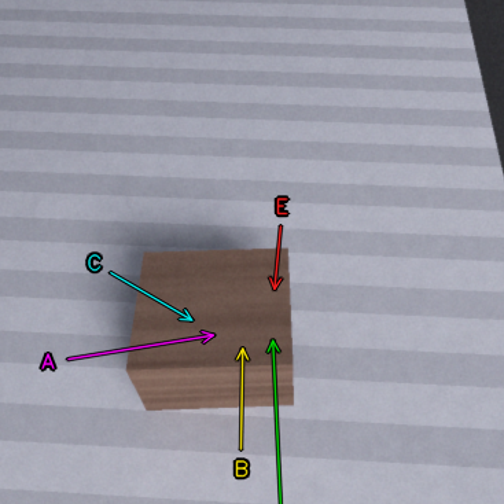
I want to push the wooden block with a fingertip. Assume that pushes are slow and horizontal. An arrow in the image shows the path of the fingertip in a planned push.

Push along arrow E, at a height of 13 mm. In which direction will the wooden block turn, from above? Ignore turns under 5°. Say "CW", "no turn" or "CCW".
CW

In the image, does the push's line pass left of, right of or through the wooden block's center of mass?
Right of it

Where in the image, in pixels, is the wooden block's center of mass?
(218, 328)

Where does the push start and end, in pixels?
From (280, 225) to (274, 289)
